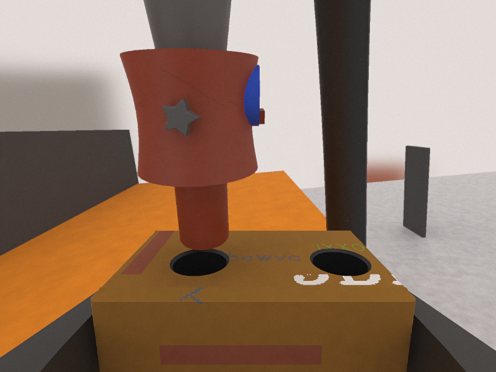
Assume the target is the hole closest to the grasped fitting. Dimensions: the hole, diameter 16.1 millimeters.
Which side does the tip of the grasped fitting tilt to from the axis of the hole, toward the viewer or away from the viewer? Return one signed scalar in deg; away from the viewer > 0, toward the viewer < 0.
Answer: 8
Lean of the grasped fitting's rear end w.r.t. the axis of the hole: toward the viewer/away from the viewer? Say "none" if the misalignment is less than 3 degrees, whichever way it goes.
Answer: Toward
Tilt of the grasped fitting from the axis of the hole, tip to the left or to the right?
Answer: Right
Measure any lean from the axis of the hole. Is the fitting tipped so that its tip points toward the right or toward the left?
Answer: Its tip points toward the right.
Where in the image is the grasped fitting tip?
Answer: x=204, y=237
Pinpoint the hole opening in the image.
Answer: x=200, y=260
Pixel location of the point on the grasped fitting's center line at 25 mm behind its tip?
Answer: x=199, y=155
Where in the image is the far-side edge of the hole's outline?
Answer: x=199, y=249
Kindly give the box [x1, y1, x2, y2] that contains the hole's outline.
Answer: [172, 249, 226, 274]
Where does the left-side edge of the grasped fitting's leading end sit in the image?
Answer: x=181, y=239
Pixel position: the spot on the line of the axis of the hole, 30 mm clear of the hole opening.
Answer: x=195, y=162
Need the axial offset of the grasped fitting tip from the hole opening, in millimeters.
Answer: 7.6
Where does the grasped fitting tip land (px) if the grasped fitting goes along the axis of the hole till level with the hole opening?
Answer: x=205, y=260
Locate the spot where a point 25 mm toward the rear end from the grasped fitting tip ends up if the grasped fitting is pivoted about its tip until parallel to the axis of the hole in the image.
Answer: x=201, y=153
